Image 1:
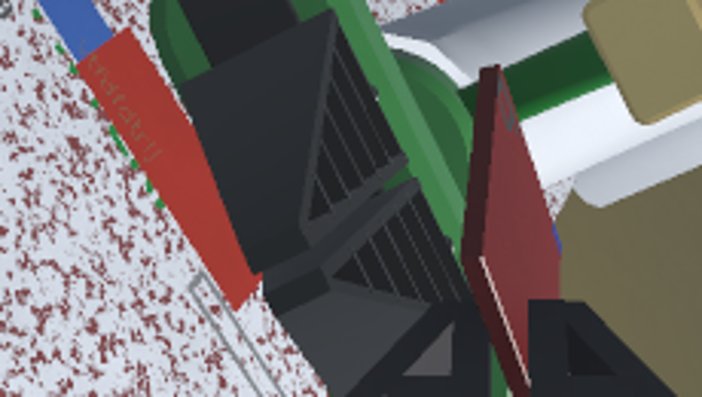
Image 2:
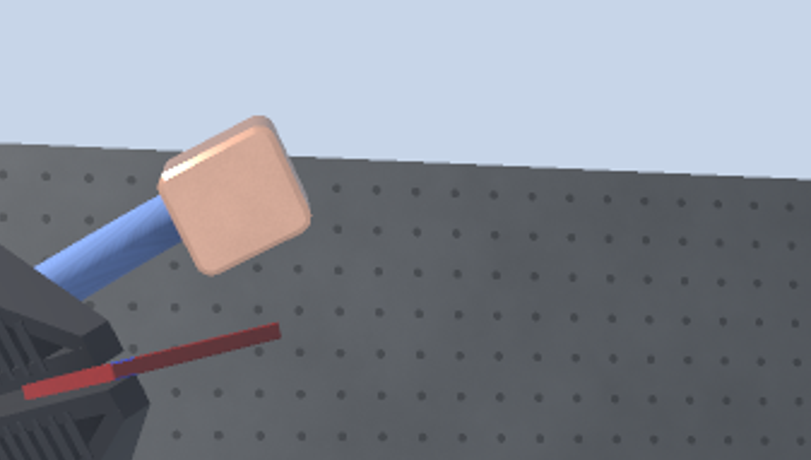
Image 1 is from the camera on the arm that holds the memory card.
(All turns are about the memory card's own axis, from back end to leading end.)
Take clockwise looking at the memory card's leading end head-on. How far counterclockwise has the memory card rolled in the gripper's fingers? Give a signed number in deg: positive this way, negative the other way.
-16
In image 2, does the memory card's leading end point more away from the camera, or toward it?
Toward
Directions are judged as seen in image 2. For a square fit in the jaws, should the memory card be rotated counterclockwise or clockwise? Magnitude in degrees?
Counterclockwise, 16°
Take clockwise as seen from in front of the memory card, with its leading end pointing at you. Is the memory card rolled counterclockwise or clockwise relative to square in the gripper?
Clockwise
